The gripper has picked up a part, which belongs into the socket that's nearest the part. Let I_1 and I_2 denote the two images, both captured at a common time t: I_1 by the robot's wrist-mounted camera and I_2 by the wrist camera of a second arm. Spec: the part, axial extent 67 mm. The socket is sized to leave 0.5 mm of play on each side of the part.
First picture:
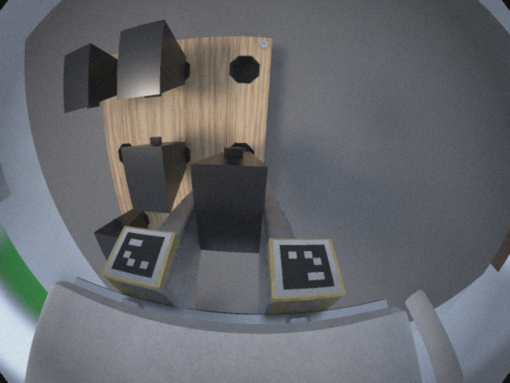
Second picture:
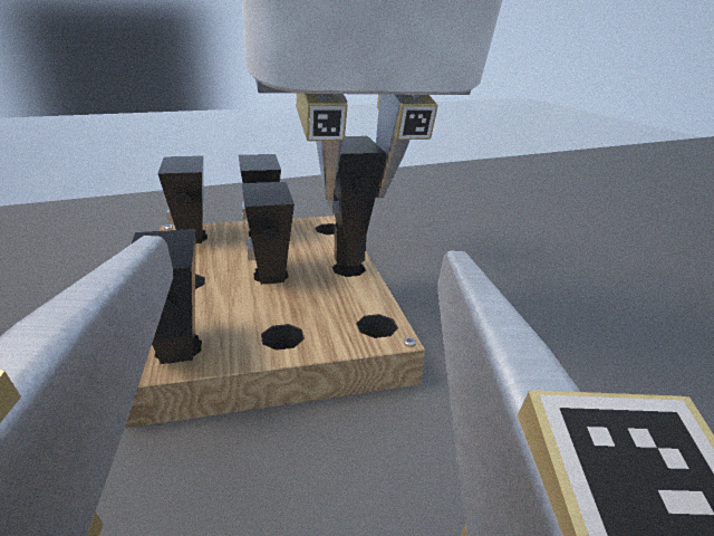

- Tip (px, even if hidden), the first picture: (239, 158)
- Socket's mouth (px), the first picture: (240, 156)
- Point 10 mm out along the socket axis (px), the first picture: (239, 160)
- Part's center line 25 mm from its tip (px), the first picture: (237, 171)
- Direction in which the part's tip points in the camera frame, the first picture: [-0.01, -0.44, 0.90]
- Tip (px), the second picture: (349, 259)
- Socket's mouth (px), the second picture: (348, 268)
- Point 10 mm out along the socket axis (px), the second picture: (349, 253)
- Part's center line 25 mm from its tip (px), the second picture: (351, 219)
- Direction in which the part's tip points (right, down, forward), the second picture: [-0.05, 0.88, 0.47]
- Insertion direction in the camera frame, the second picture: [-0.04, 0.88, 0.47]
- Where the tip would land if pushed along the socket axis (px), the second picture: (349, 268)
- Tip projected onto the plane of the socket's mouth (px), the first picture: (240, 156)
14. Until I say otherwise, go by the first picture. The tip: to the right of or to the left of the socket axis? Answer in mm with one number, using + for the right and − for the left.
0
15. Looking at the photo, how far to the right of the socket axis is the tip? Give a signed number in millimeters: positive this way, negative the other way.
0
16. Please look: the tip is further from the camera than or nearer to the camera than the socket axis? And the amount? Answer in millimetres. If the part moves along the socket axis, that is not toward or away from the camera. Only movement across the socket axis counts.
0 mm
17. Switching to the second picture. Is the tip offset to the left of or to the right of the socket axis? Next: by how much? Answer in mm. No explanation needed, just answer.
0 mm
